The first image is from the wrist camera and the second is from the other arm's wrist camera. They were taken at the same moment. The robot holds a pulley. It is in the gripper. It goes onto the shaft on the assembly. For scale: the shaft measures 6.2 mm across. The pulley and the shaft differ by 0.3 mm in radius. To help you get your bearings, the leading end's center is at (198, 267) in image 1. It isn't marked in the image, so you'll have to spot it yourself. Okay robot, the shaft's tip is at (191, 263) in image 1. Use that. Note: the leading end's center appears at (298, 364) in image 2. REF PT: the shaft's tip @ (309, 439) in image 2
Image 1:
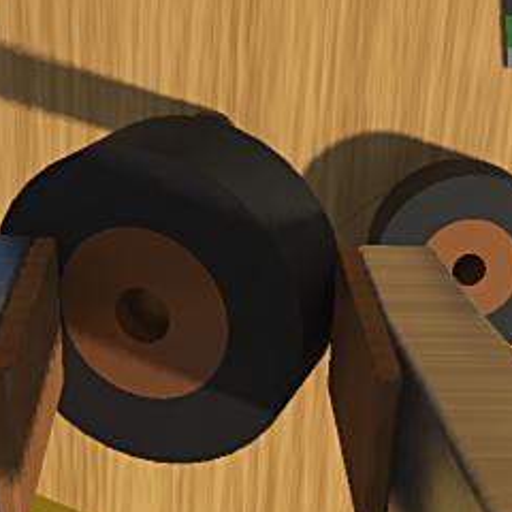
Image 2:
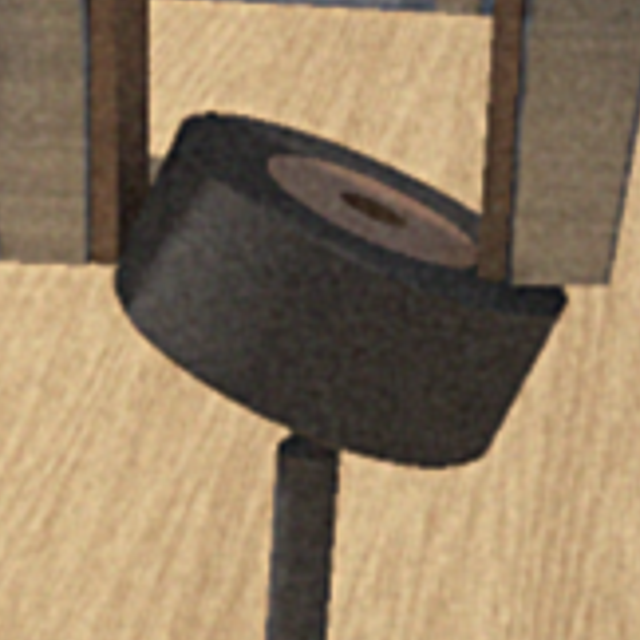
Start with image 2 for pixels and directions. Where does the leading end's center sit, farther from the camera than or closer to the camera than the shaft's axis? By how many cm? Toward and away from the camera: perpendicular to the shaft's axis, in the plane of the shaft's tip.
0.20 cm closer
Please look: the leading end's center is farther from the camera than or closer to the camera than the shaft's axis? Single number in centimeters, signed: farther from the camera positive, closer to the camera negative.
-0.20
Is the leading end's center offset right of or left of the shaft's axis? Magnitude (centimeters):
0.14 cm left
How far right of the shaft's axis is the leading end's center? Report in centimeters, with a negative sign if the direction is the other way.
-0.14
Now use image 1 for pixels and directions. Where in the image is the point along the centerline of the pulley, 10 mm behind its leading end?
(164, 296)
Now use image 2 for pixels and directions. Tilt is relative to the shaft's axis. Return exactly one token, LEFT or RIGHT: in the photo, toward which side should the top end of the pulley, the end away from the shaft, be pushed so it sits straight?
LEFT
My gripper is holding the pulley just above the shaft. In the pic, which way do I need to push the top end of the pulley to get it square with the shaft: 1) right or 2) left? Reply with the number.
2
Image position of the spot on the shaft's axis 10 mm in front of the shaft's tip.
(315, 339)
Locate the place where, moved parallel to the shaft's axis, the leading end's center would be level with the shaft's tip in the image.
(293, 447)
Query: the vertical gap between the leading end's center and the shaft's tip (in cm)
0.83
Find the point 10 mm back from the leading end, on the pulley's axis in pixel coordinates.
(345, 267)
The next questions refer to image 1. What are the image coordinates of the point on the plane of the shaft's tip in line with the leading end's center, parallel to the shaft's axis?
(201, 248)
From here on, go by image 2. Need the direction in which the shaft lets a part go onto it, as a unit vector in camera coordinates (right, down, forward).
[0.00, 0.88, 0.47]
